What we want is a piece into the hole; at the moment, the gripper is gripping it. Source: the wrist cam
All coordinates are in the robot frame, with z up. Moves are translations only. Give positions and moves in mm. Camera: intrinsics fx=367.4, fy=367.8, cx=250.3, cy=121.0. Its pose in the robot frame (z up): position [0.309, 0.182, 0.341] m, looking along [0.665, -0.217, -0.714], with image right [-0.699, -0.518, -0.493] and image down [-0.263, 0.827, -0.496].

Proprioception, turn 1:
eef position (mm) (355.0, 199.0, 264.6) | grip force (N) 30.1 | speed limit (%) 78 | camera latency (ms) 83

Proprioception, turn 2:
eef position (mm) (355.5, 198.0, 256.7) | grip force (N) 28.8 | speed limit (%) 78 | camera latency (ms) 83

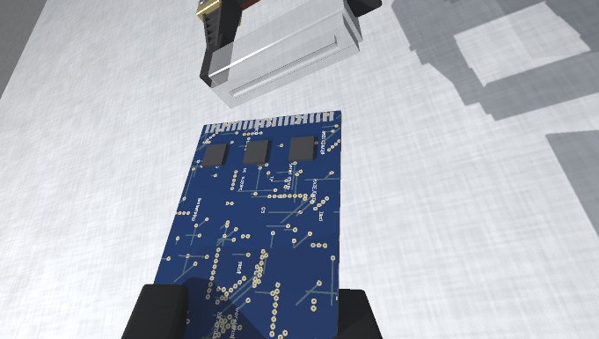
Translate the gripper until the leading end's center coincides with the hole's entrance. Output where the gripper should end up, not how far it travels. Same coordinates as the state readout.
(372.2, 174.4, 246.1)
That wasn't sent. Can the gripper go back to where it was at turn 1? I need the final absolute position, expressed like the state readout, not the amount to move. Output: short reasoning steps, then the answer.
Now at (355.5, 198.0, 256.7)
Move by (-0.5, 1.0, 7.9)
x: 355.5 - 0.5 = 355.0
y: 198.0 + 1.0 = 199.0
z: 256.7 + 7.9 = 264.6
Answer: (355.0, 199.0, 264.6)
